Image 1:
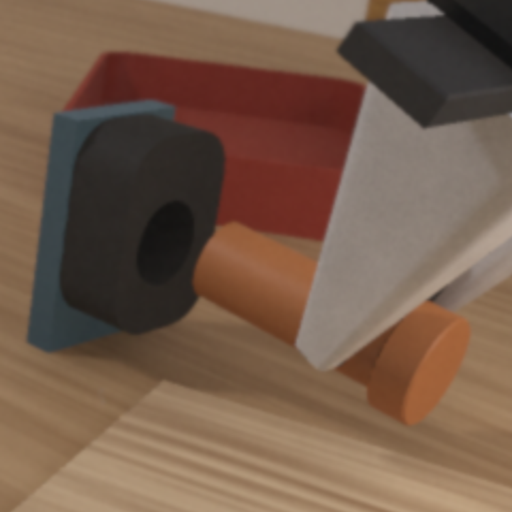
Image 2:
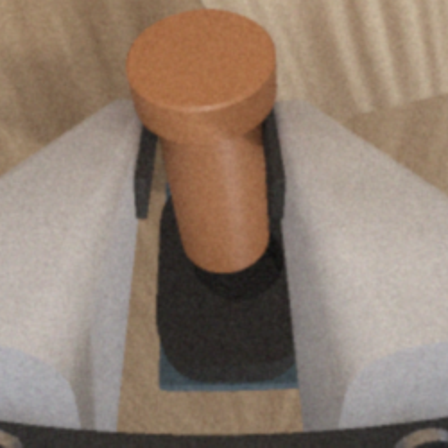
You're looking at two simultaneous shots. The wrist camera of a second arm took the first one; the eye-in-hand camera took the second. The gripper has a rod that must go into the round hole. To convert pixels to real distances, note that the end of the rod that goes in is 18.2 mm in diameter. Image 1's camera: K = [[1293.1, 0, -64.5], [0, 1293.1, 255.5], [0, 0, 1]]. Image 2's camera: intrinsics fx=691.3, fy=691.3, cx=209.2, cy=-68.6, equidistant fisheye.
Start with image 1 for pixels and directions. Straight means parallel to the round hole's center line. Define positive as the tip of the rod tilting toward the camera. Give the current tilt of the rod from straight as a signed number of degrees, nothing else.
6.4

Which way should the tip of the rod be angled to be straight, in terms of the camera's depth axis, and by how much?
Away from the camera, 6.4°

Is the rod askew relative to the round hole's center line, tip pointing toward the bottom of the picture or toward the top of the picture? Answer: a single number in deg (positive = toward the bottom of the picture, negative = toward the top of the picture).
-6.1

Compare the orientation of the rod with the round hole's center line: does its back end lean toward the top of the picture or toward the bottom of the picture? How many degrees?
Down, 6.1°

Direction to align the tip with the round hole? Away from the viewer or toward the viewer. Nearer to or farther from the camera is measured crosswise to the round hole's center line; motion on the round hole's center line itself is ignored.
Toward

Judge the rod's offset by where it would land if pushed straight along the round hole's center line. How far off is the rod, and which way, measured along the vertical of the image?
0.8 mm toward the top

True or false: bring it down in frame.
True

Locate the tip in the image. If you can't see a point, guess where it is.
(219, 259)

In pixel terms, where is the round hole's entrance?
(166, 243)

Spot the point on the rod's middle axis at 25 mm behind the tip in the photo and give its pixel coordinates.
(316, 310)

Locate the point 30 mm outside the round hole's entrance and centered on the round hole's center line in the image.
(277, 286)

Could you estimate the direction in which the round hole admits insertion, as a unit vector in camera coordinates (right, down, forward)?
[-0.66, -0.31, 0.69]

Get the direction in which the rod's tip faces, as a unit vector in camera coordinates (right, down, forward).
[-0.69, -0.42, 0.59]

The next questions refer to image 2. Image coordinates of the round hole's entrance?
(238, 259)

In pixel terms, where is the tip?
(225, 236)

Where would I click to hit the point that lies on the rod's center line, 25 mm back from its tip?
(215, 164)

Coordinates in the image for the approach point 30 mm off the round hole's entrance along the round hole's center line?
(239, 200)

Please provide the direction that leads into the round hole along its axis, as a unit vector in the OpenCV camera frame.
[0.03, 0.77, 0.64]

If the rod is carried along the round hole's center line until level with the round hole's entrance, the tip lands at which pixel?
(225, 259)

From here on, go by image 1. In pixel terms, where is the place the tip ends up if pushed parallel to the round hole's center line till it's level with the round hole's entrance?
(173, 242)
